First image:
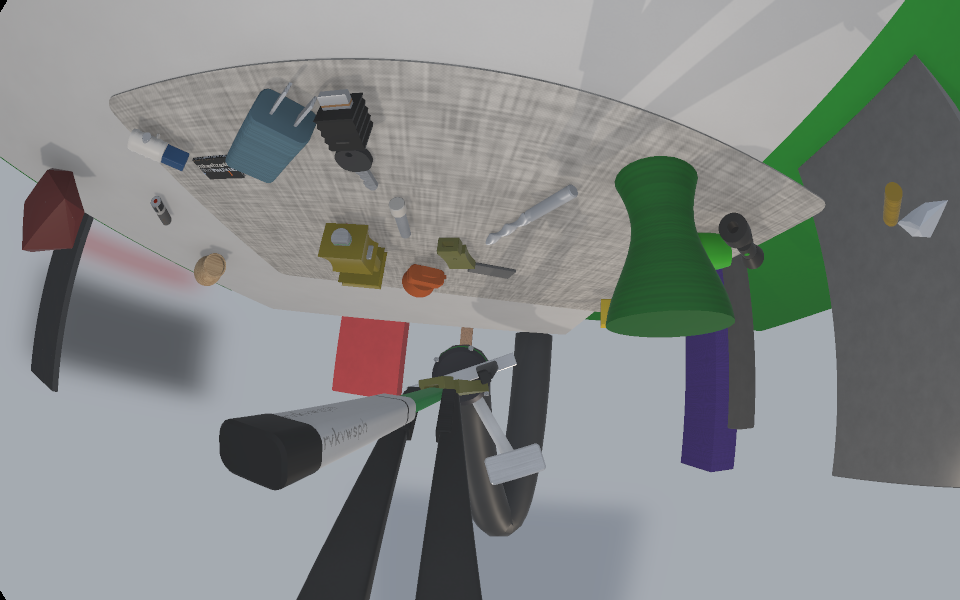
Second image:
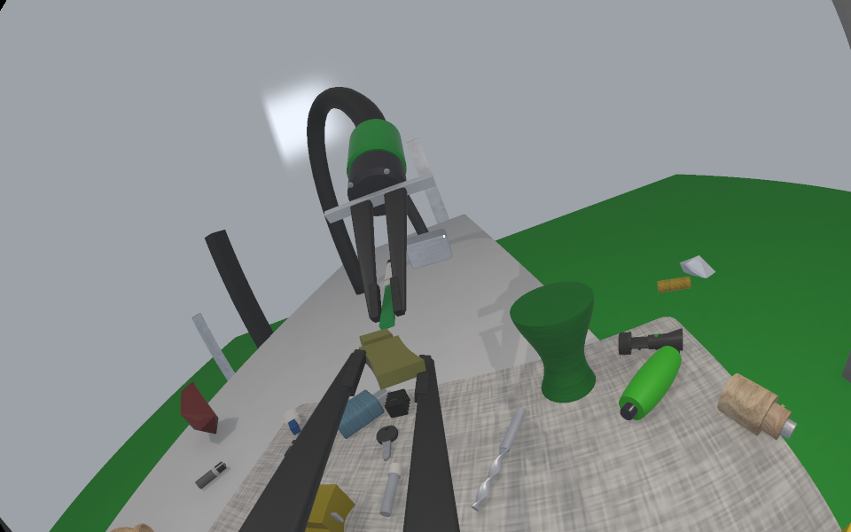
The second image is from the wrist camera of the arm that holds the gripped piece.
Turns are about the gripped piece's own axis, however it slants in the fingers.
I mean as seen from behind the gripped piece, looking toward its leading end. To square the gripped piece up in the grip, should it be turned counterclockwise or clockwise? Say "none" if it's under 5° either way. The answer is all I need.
Clockwise
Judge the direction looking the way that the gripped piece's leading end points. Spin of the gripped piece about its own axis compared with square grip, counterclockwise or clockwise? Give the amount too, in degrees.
Counterclockwise, 13°
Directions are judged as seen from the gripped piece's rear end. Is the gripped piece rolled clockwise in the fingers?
No
